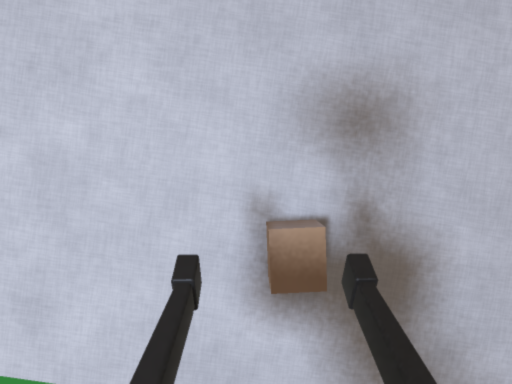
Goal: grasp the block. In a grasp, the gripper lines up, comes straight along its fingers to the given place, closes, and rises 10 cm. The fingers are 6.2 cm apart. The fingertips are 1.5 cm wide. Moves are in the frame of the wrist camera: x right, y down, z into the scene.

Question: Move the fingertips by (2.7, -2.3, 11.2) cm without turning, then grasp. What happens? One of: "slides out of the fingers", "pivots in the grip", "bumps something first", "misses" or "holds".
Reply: misses

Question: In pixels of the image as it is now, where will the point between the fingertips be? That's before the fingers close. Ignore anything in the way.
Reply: (301, 205)

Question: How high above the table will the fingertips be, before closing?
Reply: 3.5 cm
